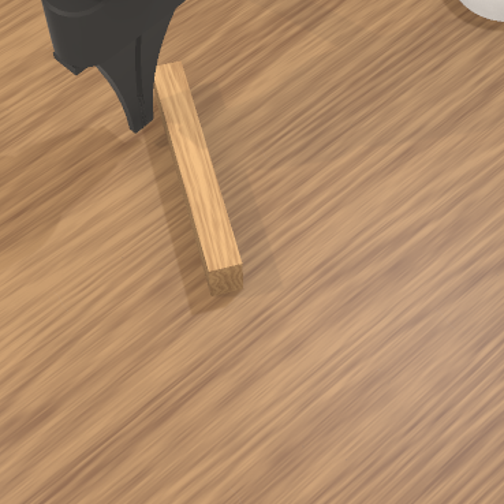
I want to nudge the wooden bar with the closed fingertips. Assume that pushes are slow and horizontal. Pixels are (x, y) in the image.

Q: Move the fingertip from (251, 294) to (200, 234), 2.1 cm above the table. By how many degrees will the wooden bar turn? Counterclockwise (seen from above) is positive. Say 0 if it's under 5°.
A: -7
